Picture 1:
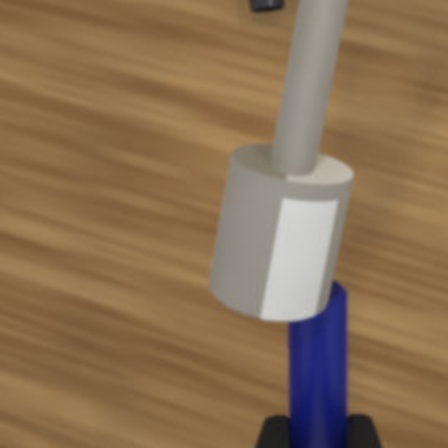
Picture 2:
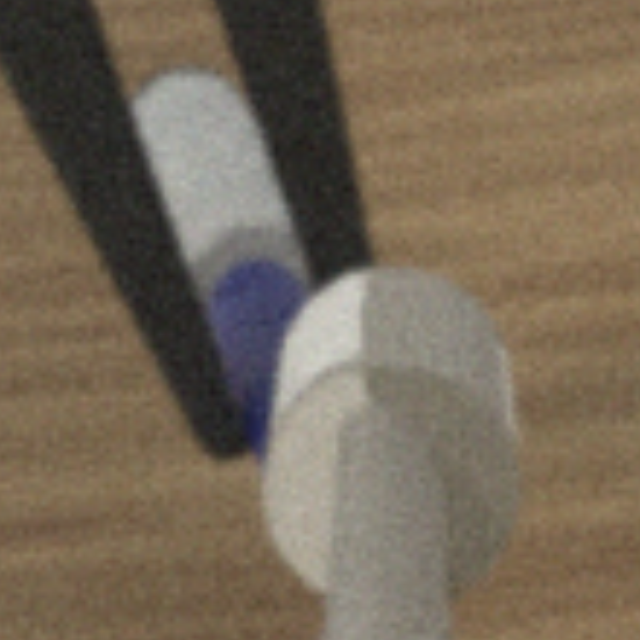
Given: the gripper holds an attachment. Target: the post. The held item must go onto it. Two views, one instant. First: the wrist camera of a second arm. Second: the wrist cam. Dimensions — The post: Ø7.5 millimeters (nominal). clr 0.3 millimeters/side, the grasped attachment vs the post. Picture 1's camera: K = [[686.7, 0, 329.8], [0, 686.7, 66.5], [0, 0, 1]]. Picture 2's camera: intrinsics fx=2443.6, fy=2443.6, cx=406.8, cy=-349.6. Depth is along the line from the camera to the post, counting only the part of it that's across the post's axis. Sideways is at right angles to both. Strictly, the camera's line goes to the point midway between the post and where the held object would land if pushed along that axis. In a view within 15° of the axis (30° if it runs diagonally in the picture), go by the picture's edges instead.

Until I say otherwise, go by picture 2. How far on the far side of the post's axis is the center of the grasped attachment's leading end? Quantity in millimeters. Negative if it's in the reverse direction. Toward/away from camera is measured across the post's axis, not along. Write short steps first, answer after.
Picture 2: leading end at [393, 377], post at [341, 515]
Picture 1: leading end at [268, 291], post at [317, 288]
Let g be the gap along the axis, d the offset away from picture 2's camera, and s the offset to the right in picture 2
s ≈ 6.2 mm
In picture 2 it looks -5.8 mm out along the axis: 0.36 g + 0.93 d - 0.05 s = -5.8
In picture 1 it looks -0.2 mm out along the axis: 0.89 g + 0.46 d - 0.04 s = -0.2
Solving: g = 3.9 mm, d = -7.4 mm
=> -7.4
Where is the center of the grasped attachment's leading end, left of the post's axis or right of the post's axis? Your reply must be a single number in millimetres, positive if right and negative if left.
6.2
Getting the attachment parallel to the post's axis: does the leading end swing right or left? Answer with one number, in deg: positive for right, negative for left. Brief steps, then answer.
Leading end at [393, 377]
20 mm back along its center line: [391, 533]
If it were straight, that would be at [458, 495]
The difference has a component of 77.1 px left
At about 20.09 px/mm, that's 77.1 / 20.09 = 3.8 mm
Its tail end leans asin(3.8 / 20) = 11° that way, so its leading end points right
=> -11
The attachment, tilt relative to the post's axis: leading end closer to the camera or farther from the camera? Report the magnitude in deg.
1 degree closer
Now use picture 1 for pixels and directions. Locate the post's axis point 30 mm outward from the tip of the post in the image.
[316, 50]
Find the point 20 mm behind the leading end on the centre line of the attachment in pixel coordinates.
[301, 119]
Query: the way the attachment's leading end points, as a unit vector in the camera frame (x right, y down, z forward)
[-0.19, 0.97, 0.13]
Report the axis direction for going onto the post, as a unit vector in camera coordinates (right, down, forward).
[0.00, 0.99, 0.16]
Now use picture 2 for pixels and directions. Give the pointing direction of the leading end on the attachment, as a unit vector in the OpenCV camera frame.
[0.00, -0.10, 1.00]
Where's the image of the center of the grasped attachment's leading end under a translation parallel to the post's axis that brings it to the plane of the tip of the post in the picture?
[383, 357]
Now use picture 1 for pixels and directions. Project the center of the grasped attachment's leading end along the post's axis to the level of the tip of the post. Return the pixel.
[269, 323]
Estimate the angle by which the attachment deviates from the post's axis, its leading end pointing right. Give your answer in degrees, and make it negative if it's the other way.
-11
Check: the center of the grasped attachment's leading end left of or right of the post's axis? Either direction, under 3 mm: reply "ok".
Left
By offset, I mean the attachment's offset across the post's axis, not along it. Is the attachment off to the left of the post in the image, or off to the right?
It's off to the left.
